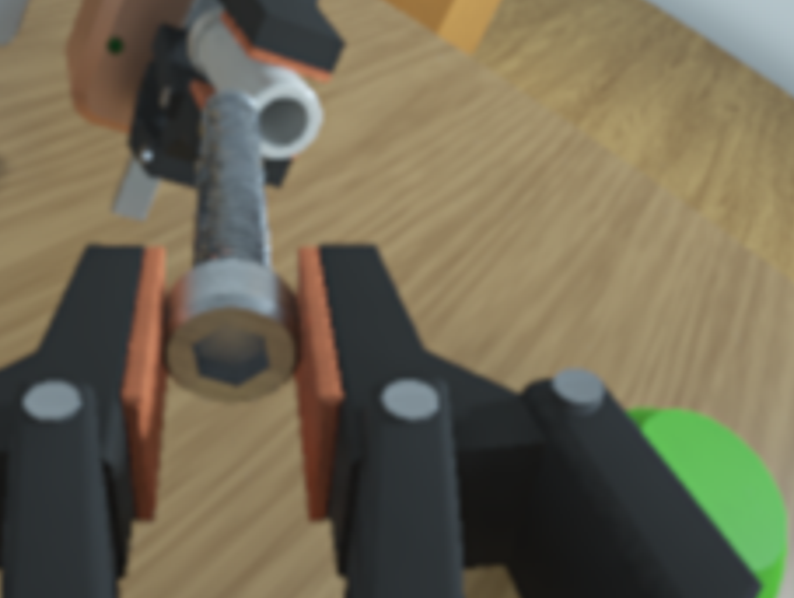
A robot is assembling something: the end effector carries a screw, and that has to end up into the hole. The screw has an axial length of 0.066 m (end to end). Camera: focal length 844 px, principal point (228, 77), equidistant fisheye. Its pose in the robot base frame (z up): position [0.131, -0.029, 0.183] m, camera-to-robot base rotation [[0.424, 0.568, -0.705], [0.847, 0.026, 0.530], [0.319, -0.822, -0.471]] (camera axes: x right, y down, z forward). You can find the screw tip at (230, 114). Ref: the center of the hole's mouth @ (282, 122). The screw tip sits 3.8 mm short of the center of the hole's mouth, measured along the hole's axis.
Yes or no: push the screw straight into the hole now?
No. Swing the screw's tail end 13 deg to the right, pivoting on its tip. Shift the screw 10.7 mm to the right and 4.2 mm toward the bottom of the picture. Then push it straight in.
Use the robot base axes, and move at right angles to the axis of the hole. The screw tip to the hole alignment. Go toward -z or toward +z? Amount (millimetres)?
-z, 1.0 mm
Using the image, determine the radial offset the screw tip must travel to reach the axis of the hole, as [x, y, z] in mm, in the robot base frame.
[3.6, 10.9, -1.0]
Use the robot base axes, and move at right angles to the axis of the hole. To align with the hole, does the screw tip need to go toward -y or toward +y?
+y
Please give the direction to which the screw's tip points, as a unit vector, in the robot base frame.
[-0.86, 0.49, -0.15]
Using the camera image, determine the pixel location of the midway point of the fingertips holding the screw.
(231, 307)
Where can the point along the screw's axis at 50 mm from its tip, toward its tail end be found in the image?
(230, 274)
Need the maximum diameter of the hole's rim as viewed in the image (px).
57 px
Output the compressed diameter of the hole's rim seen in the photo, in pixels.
49 px
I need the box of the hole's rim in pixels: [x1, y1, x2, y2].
[254, 96, 309, 148]
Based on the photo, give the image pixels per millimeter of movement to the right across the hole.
5.2
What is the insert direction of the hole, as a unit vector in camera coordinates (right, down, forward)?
[-0.22, -0.35, 0.91]
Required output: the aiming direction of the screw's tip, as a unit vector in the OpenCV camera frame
[0.00, -0.35, 0.94]
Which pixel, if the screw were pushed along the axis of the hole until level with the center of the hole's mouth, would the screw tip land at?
(225, 106)
